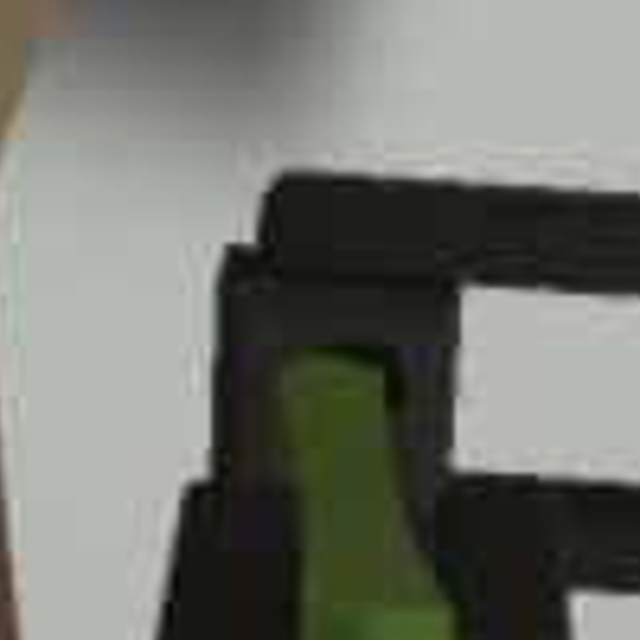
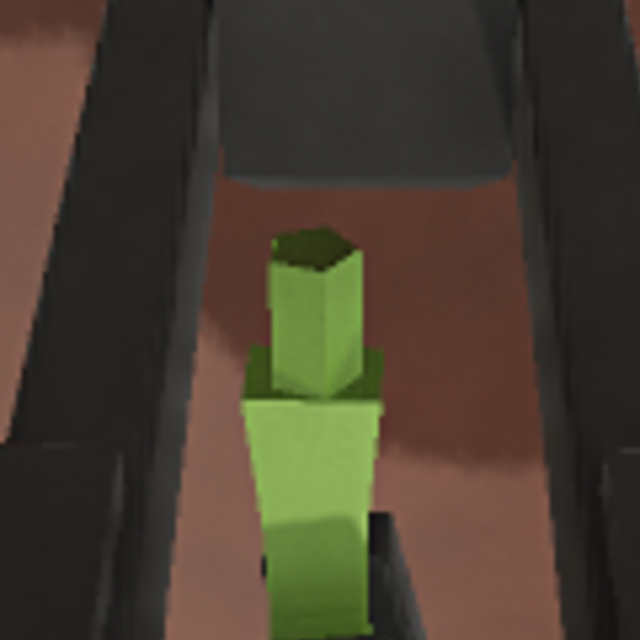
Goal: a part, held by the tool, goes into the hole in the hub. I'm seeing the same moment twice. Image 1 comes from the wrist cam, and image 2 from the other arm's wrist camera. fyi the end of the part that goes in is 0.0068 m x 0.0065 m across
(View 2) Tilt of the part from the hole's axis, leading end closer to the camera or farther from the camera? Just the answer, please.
farther
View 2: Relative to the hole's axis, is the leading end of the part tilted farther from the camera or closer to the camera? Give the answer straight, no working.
farther
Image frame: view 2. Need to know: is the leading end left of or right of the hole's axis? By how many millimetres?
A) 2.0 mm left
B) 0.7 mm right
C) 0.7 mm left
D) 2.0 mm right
A
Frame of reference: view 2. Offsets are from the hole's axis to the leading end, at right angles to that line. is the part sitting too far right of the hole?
no
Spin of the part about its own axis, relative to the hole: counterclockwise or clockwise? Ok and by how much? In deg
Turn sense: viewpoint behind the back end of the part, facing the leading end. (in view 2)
1.6° counterclockwise
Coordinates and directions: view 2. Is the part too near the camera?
No
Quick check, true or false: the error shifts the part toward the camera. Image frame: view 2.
False
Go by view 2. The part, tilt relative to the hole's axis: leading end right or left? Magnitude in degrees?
0.1° right
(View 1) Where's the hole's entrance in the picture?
(359, 384)
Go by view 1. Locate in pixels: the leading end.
(321, 394)
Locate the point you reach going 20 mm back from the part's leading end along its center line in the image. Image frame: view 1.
(335, 481)
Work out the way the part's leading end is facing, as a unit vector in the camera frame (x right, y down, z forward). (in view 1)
[-0.07, -0.19, 0.98]
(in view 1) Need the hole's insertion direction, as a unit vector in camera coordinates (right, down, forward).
[-0.01, -0.18, 0.98]
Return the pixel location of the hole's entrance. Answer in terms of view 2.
(339, 145)
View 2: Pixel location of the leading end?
(311, 248)
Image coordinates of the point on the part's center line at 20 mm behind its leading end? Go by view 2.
(315, 462)
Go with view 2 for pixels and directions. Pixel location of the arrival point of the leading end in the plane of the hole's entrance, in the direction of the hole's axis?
(309, 123)
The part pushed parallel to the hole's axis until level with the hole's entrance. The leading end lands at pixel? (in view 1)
(324, 356)
